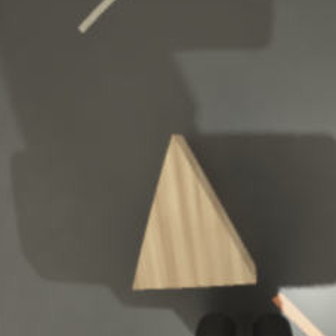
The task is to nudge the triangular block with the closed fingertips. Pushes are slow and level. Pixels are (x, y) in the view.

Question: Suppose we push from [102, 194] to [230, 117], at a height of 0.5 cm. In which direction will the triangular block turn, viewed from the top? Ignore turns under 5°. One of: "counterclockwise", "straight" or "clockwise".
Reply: clockwise
